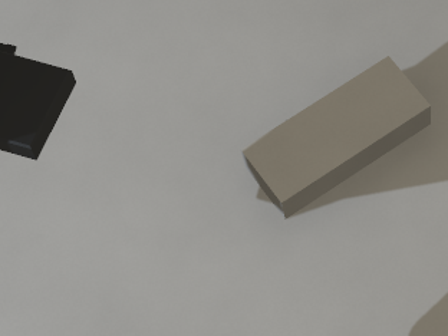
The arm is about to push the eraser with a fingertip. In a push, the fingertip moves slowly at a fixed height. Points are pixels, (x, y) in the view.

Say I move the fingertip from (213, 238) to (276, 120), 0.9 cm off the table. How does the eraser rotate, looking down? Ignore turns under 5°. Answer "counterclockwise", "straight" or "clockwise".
clockwise

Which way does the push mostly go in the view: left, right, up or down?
up
